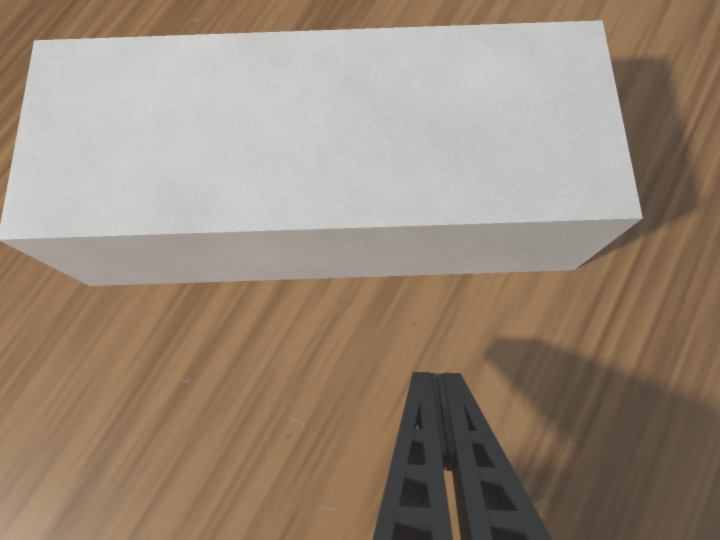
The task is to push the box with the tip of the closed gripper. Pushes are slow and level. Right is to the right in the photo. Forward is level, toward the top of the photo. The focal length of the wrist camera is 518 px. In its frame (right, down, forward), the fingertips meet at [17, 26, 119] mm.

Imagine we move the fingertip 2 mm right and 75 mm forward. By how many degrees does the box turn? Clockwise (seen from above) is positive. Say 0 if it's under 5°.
-30

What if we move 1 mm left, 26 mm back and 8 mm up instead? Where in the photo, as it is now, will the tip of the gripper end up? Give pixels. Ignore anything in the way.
[439, 509]

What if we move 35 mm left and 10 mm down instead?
[289, 384]
